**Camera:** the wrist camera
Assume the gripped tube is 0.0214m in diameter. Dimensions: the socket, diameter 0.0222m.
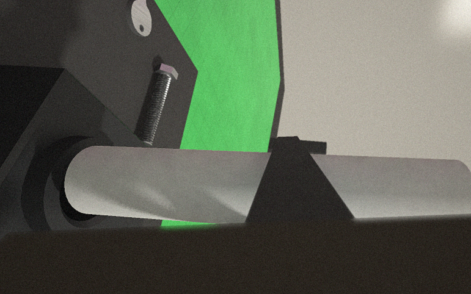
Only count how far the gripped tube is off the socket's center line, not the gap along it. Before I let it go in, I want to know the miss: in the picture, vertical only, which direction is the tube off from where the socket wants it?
Up
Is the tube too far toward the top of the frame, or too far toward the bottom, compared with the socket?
Too far toward the top
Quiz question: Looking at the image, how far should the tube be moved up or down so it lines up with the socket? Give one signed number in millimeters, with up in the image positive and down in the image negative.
-3 mm
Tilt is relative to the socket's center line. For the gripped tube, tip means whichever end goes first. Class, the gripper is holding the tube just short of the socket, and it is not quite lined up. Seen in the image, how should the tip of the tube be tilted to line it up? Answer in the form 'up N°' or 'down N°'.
up 2°
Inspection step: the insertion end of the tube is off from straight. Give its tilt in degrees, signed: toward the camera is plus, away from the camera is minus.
-2°
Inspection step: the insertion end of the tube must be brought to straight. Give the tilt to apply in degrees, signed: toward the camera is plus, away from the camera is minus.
2°
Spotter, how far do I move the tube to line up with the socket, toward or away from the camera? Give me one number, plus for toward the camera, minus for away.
-7 mm
